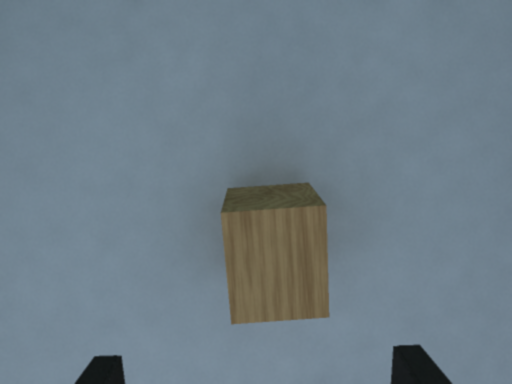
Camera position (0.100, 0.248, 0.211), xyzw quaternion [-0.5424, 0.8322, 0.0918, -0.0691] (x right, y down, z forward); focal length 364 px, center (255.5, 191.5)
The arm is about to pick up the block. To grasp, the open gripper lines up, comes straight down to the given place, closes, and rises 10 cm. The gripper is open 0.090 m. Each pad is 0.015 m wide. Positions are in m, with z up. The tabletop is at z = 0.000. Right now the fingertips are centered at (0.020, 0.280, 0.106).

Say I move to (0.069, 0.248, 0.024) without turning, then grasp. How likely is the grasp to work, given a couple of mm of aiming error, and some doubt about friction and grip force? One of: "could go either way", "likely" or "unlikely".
unlikely

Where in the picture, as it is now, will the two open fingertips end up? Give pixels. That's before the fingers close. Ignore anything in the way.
(187, 166) and (360, 161)

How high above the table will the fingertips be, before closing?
0.024 m
